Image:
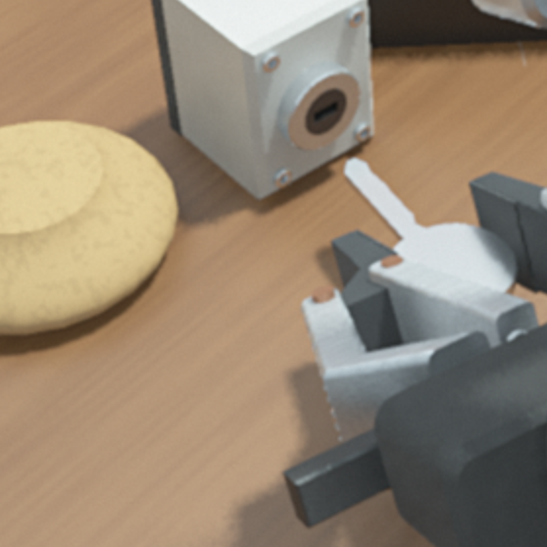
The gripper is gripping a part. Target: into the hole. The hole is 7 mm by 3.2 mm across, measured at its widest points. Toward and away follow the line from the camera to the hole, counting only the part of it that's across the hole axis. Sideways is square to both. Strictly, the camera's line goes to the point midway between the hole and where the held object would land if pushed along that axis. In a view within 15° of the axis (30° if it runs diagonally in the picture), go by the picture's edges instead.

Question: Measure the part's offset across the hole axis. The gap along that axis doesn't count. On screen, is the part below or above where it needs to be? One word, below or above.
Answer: below

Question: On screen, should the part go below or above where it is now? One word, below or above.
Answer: above

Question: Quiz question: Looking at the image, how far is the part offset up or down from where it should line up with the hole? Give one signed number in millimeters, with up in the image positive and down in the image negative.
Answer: -5.8 mm

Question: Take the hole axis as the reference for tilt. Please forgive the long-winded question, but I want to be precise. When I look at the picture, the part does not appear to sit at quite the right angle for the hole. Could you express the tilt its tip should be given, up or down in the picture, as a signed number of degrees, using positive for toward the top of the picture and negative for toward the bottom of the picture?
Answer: -6°

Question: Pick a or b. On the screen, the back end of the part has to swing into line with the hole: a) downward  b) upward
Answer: b

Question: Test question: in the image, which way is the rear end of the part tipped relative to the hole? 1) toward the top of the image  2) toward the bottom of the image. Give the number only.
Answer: 2

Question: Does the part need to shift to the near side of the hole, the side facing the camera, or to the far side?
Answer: far

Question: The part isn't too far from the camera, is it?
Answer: No, it isn't.

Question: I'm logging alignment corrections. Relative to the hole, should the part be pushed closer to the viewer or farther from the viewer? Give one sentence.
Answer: It should be pushed farther from the viewer.

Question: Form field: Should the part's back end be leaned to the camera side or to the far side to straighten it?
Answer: The back end should be leaned 9° to the far side.

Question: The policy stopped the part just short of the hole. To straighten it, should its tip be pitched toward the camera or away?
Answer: Its tip should be pitched toward the camera.

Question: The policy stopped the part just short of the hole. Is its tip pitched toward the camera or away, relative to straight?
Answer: Its tip is pitched away from the camera.
